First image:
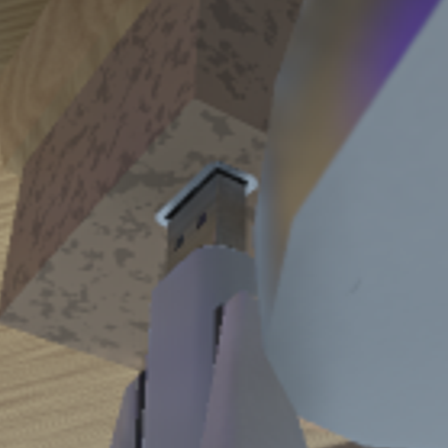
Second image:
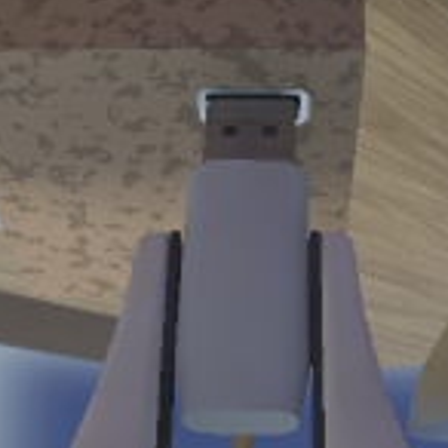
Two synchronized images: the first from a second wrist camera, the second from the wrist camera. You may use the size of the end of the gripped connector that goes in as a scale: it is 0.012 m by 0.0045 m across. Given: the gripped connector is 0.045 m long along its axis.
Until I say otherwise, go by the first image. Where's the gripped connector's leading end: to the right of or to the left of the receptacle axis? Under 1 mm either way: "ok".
ok
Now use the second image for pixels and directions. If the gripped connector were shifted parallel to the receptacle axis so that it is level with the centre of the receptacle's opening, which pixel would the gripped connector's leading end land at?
(251, 107)
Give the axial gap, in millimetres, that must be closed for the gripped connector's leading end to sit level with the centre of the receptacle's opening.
0.2 mm
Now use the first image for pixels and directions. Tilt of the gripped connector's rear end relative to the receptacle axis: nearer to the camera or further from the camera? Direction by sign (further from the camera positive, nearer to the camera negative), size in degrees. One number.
0
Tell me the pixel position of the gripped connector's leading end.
(206, 203)
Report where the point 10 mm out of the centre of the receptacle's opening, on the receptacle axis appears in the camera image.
(203, 262)
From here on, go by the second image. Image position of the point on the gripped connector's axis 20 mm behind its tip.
(246, 231)
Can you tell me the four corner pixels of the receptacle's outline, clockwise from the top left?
(205, 93), (300, 94), (299, 119), (207, 118)
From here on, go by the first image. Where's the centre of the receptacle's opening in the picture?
(205, 200)
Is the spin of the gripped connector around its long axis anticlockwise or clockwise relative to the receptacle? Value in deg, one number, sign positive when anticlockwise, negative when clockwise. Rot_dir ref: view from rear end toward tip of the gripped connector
0
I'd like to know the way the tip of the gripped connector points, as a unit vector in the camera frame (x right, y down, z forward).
[0.01, -0.84, 0.54]
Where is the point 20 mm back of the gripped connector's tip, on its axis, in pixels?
(202, 334)
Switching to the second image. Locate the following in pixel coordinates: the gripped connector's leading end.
(251, 108)
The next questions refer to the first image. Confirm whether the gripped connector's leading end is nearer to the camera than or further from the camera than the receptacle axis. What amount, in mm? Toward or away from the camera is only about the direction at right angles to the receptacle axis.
0.4 mm further
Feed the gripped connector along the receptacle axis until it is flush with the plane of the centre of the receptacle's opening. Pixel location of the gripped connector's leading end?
(206, 202)
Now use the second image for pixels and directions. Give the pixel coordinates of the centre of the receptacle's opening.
(253, 106)
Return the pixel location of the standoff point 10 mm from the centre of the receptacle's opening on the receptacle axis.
(250, 164)
